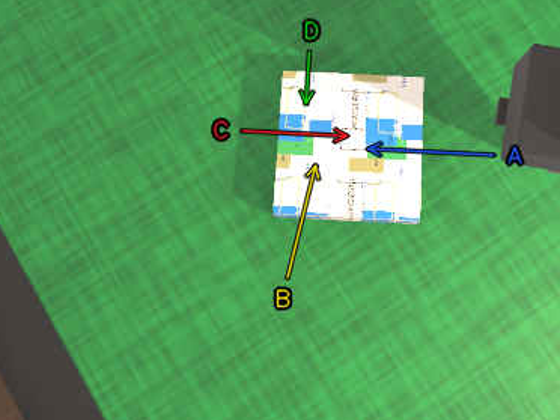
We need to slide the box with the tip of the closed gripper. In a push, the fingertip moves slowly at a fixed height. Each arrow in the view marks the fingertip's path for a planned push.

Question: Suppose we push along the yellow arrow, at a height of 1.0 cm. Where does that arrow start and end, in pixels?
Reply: From (287, 278) to (315, 165)

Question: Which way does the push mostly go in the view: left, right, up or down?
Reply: up

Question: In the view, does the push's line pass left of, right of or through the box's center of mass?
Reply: Left of it

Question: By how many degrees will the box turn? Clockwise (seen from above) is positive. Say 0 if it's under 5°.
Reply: 17
